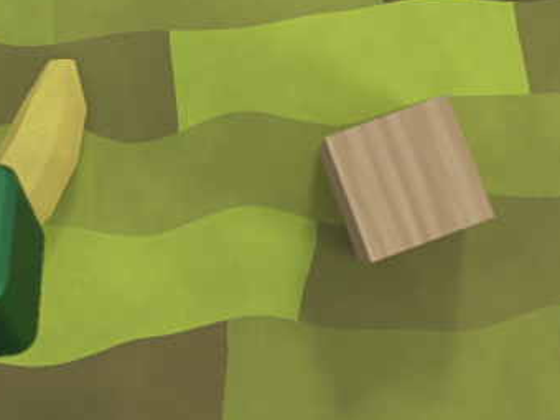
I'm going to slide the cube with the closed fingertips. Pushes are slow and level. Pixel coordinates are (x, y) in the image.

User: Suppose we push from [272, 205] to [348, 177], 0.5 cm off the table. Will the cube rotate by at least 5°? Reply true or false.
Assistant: true
